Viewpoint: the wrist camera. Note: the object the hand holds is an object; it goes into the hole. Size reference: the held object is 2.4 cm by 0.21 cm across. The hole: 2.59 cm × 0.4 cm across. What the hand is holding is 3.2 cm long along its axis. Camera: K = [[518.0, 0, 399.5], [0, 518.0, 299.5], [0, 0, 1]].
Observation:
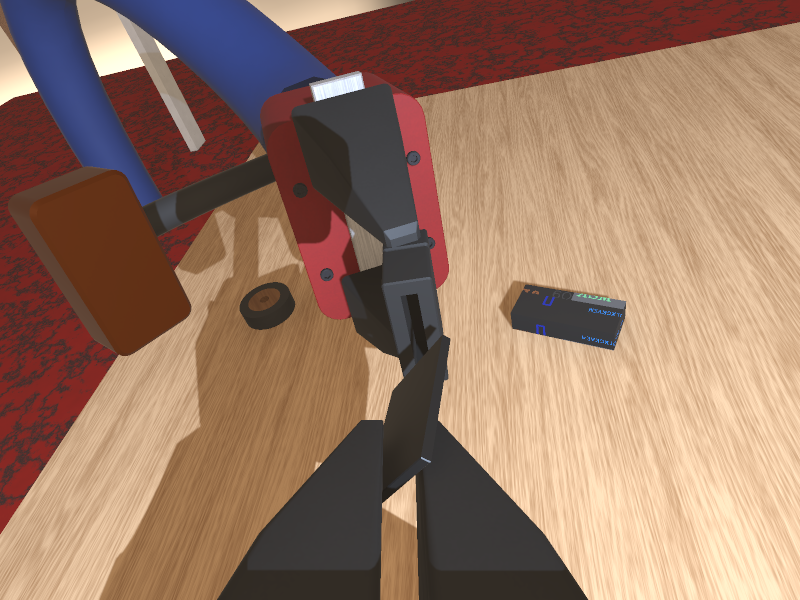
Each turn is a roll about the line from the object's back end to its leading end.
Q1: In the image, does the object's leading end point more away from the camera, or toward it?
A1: away
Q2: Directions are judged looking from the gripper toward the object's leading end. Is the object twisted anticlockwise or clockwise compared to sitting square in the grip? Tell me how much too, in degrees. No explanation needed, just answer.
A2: 27 deg clockwise
